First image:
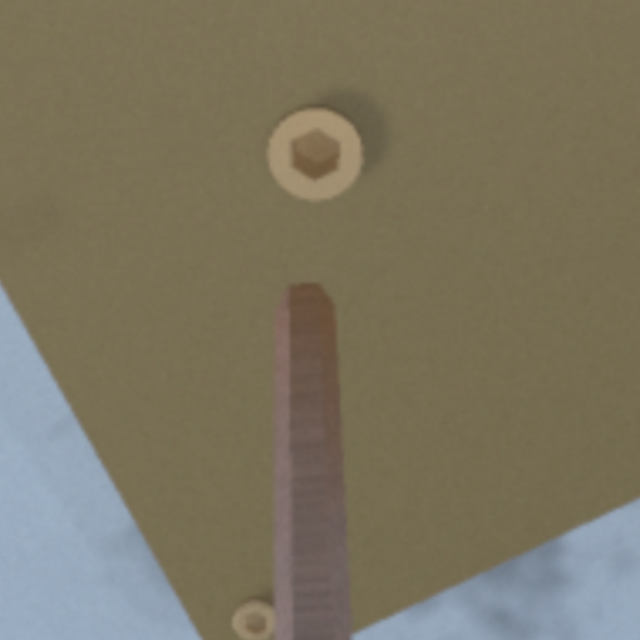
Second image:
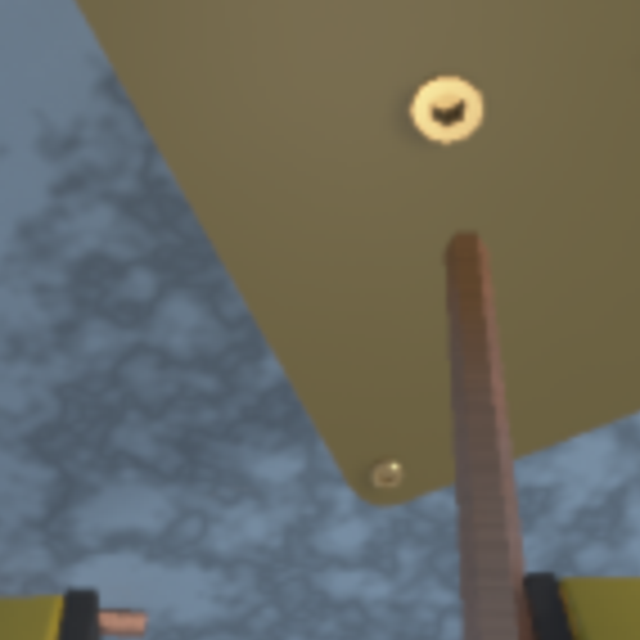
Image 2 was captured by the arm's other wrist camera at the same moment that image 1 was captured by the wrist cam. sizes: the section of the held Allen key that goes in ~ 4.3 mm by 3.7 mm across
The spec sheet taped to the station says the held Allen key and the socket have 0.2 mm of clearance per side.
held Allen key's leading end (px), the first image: [305, 305]
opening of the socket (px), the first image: [315, 154]
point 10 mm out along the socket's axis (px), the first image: [309, 190]
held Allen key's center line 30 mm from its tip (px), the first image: [311, 550]
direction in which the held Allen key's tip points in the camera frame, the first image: [-0.07, -0.30, 0.95]
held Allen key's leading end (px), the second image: [466, 249]
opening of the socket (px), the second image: [447, 109]
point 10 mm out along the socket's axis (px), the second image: [454, 146]
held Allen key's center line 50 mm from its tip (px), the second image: [488, 521]
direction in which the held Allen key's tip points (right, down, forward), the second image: [0.11, -0.18, 0.98]
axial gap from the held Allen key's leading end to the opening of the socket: 35 mm
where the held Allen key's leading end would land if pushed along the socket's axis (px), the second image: [440, 104]
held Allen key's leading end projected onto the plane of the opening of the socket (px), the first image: [325, 161]

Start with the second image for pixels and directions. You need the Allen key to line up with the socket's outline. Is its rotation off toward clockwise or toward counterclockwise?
It's off toward clockwise.

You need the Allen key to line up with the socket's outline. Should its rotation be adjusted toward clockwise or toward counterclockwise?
It should be adjusted toward counterclockwise.

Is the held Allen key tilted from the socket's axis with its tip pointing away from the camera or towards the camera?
away

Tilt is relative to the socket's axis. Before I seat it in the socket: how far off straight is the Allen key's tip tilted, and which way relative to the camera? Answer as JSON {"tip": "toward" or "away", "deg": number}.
{"tip": "away", "deg": 8}

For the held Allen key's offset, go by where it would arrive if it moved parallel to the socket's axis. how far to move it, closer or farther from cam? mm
farther, 1 mm

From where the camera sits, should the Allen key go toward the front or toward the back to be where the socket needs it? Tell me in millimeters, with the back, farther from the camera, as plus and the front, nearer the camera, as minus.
+1 mm

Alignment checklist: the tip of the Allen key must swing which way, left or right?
left

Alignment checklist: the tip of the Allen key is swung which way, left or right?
right

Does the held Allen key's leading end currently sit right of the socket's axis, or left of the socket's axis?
left

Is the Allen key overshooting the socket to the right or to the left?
left
